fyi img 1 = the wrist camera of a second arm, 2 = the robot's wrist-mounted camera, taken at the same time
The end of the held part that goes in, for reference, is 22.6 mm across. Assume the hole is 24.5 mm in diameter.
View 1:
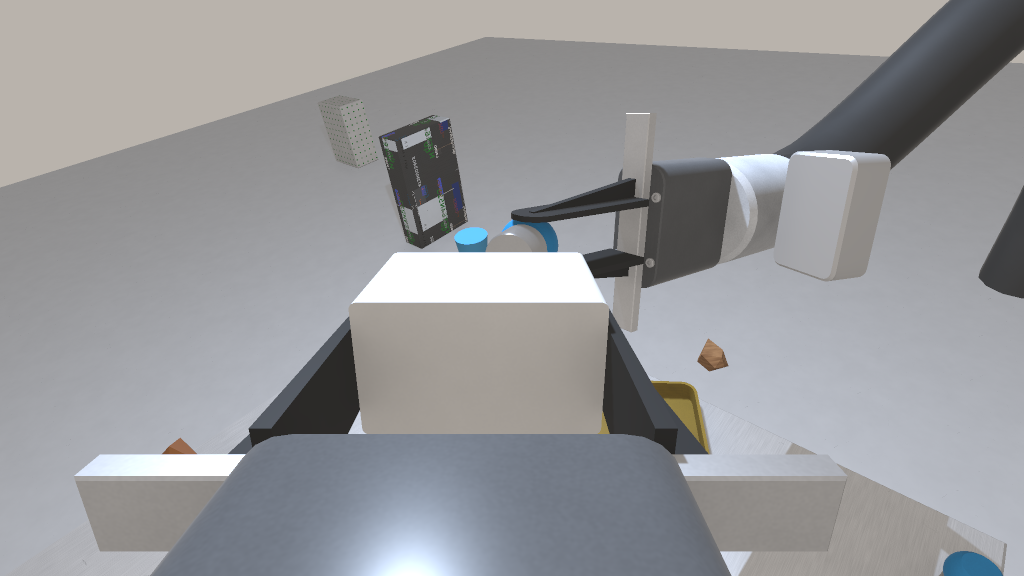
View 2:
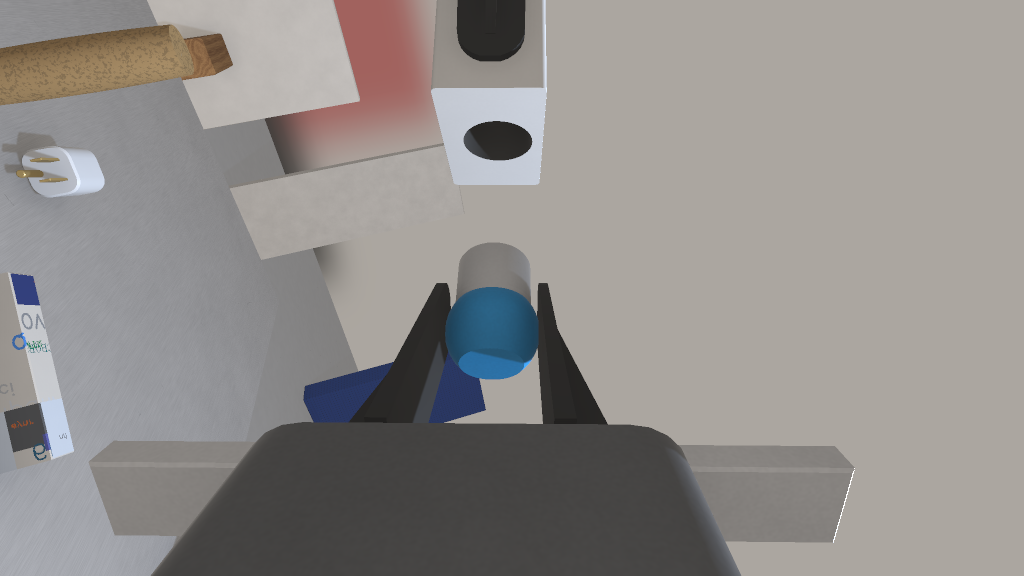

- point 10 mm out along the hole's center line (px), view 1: (493, 290)
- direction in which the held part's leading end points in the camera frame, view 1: [-0.34, 0.31, -0.89]
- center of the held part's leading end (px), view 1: (509, 259)
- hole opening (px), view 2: (497, 142)
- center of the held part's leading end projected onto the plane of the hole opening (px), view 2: (497, 133)
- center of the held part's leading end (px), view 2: (494, 265)
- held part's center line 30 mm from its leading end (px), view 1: (531, 242)
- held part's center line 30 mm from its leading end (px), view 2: (492, 347)
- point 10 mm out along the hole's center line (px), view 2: (497, 166)
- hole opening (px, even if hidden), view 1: (492, 300)
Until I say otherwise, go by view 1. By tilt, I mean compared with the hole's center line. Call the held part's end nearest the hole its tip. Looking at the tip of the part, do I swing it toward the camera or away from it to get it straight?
Toward
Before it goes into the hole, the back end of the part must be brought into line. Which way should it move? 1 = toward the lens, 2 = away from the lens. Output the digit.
2
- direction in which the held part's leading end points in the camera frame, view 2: [0.00, -0.80, 0.60]
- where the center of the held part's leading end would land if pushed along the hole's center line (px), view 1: (508, 301)
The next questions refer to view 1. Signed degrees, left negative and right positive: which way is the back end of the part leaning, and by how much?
+20°
